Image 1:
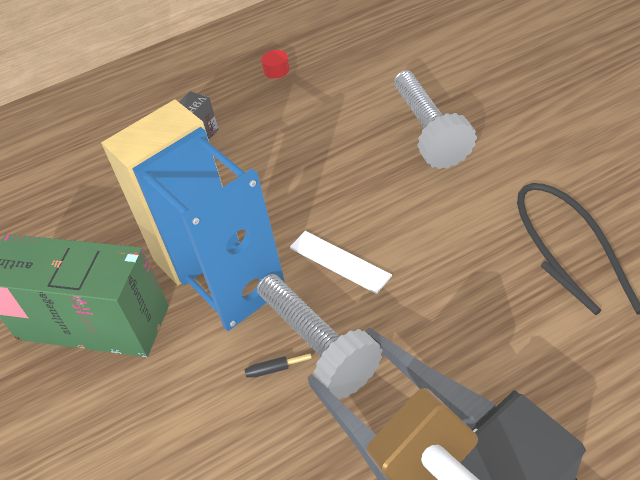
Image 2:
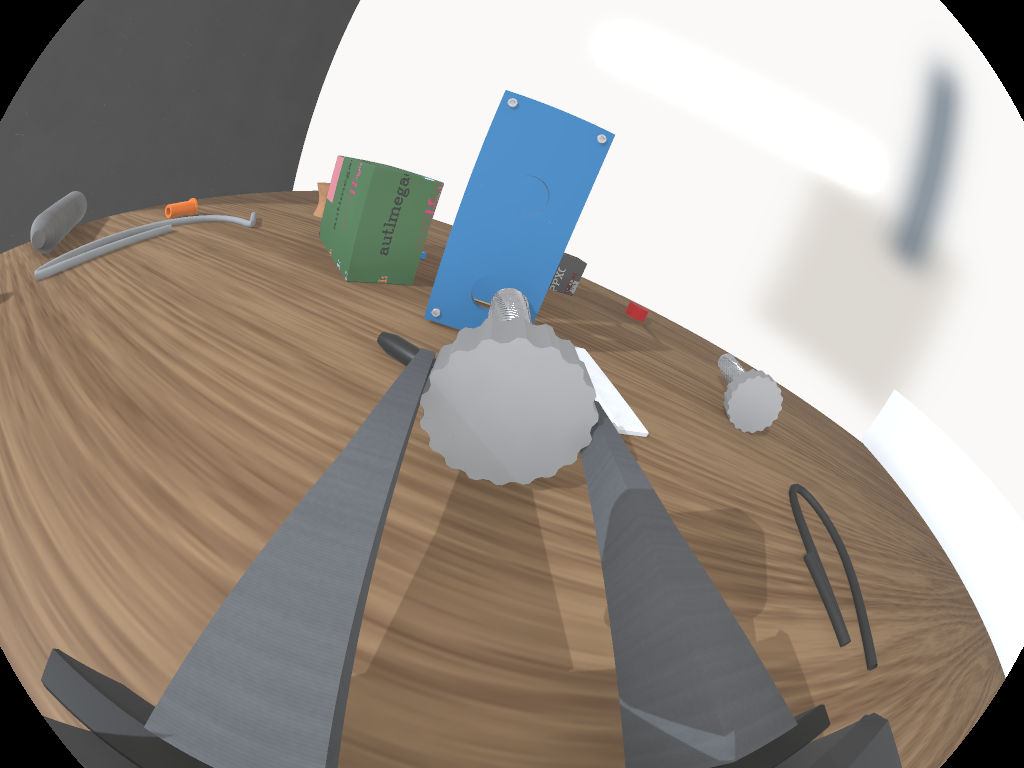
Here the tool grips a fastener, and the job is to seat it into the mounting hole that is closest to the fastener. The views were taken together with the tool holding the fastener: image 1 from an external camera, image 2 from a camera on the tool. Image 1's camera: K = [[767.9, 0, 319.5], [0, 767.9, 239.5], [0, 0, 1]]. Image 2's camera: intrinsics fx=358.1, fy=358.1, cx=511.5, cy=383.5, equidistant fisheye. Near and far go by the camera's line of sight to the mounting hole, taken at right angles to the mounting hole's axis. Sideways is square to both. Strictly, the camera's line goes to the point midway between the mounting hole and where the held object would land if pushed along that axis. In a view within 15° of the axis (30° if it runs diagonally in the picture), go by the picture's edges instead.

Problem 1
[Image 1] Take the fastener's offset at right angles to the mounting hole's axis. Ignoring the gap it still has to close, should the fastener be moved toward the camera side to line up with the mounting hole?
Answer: Yes

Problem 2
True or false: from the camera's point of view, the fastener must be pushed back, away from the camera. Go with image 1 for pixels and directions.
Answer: False

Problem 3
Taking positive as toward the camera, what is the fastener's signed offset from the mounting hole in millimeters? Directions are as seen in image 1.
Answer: -5 mm

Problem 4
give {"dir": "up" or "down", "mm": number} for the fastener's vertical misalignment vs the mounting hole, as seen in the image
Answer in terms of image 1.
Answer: {"dir": "up", "mm": 10}
